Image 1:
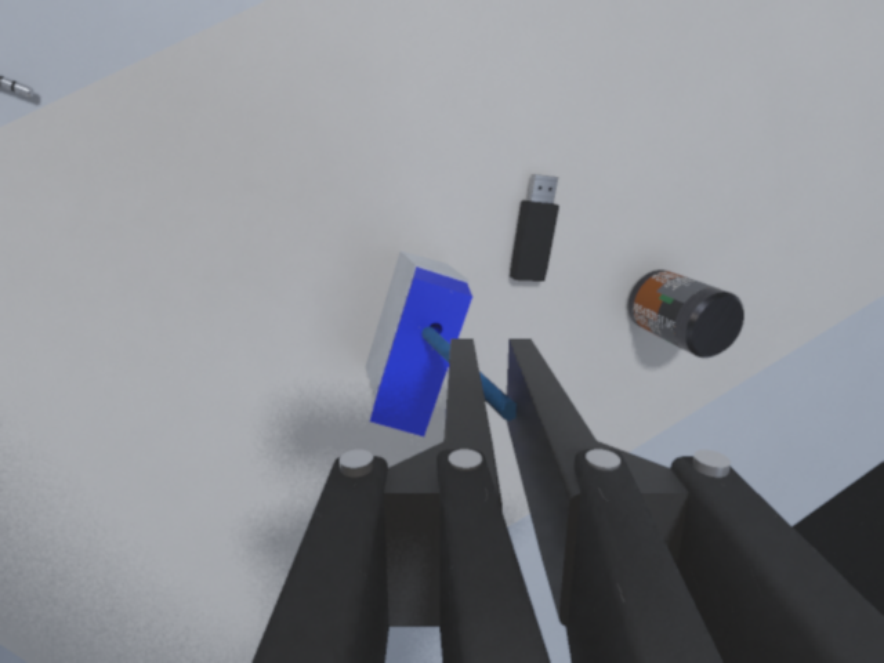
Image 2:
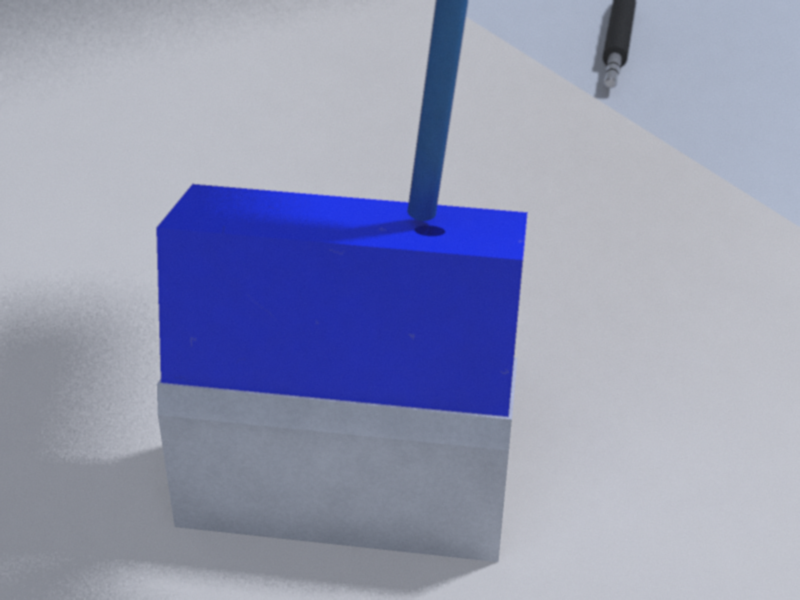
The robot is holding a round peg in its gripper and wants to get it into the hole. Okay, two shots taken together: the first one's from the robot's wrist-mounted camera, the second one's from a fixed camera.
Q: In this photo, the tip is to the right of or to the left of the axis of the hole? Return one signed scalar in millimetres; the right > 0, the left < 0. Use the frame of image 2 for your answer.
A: -1.5
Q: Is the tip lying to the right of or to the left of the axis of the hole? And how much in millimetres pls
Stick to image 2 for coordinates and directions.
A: left, 1.5 mm
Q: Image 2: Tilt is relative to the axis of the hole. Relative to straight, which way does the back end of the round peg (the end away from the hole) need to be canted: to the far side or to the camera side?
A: Far side
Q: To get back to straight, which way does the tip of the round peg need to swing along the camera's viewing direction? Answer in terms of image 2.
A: Toward the camera
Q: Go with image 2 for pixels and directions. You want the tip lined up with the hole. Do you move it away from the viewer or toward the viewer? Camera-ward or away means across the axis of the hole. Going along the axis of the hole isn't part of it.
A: toward
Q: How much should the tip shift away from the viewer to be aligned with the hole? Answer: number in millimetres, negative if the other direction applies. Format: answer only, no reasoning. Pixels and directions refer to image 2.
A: -2.5
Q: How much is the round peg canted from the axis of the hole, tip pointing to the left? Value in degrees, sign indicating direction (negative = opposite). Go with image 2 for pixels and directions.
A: 4
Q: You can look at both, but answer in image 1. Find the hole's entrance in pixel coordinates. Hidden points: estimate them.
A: x=435, y=329
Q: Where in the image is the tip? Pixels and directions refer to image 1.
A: x=428, y=333
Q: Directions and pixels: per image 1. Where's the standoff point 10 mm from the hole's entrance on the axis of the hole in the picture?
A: x=436, y=336
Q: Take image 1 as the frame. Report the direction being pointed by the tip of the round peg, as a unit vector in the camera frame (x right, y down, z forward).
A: [-0.30, -0.26, 0.92]
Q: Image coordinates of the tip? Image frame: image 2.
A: x=421, y=212
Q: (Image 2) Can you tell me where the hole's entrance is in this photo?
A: x=429, y=230
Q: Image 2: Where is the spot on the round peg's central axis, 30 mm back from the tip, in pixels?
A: x=445, y=47
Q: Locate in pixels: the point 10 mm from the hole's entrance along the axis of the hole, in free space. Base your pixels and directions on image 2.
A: x=433, y=171
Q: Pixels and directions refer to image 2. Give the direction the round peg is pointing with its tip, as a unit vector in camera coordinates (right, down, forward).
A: [-0.11, 0.77, 0.63]
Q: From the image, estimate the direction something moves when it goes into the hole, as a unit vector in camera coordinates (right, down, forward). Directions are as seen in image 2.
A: [-0.05, 0.91, 0.41]
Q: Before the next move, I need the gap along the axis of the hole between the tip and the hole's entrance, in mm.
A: 2.2 mm
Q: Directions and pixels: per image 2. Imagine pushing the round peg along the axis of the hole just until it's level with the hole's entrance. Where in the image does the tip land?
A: x=420, y=224
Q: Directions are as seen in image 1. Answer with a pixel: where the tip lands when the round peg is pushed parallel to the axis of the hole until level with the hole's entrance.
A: x=428, y=331
